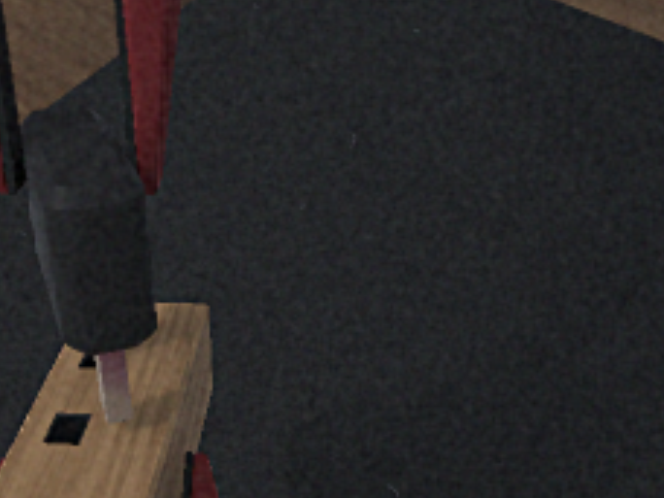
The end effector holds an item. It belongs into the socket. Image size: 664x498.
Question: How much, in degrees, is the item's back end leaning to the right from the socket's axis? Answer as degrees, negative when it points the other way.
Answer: -1

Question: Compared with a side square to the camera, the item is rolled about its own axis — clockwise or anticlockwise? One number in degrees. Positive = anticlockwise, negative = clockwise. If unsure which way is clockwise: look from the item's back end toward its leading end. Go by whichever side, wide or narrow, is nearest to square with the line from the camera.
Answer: 6

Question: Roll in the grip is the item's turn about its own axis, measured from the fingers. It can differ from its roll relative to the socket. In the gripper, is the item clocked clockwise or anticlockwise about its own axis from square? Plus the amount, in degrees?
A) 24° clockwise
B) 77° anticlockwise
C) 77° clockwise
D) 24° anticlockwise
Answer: D

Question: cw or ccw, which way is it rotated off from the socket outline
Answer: ccw

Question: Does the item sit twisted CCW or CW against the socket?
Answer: It sits twisted 24° CCW.

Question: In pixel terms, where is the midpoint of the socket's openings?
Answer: x=84, y=390

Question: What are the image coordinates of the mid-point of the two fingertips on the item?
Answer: x=78, y=188

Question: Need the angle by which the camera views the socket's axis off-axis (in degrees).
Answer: 57°

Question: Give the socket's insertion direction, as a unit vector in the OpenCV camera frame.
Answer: [0.04, 0.86, 0.51]

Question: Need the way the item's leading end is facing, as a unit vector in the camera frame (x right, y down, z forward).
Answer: [0.06, 0.85, 0.52]

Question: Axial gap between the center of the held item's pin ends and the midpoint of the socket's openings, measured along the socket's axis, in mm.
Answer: 2 mm

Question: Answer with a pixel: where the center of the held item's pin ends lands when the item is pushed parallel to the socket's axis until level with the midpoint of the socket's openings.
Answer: x=106, y=388

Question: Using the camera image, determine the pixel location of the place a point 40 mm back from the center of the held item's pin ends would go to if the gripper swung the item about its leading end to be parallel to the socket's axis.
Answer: x=79, y=151

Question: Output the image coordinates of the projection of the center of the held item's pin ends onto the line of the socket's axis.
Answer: x=83, y=378
